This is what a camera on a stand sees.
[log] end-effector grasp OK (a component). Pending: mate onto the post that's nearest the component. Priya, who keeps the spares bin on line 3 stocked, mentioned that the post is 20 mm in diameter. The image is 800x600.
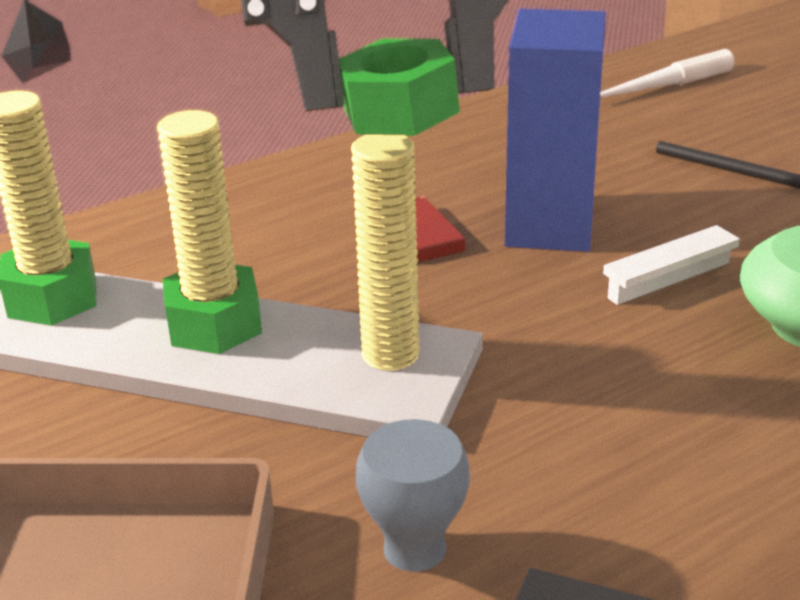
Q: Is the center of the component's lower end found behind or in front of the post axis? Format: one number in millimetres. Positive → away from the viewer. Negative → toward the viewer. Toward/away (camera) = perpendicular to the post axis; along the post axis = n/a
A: -0.1

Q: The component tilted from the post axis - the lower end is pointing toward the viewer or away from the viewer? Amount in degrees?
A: Away, 1 degree

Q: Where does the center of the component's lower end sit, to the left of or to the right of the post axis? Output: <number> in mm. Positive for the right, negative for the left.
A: 6.1

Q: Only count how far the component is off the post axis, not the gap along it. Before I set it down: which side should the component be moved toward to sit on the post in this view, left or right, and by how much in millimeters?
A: Left, 6.1 millimeters

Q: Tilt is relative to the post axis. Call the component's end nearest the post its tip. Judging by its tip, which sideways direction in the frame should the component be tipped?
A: Left

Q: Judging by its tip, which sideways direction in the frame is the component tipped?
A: Right

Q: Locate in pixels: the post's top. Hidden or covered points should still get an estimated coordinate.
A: (382, 144)

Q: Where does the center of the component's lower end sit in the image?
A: (401, 112)

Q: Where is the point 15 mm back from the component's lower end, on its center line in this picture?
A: (395, 65)

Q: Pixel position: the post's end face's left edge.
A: (353, 145)

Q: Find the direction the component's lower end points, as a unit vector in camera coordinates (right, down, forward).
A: [0.13, 0.83, 0.54]

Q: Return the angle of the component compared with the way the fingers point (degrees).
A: 27 degrees

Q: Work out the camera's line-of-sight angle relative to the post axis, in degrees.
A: 65 degrees

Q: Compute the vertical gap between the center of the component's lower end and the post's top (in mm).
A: 10.6 mm

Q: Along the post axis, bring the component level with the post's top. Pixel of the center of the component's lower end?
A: (402, 144)

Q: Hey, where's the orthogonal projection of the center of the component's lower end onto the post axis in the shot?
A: (381, 112)
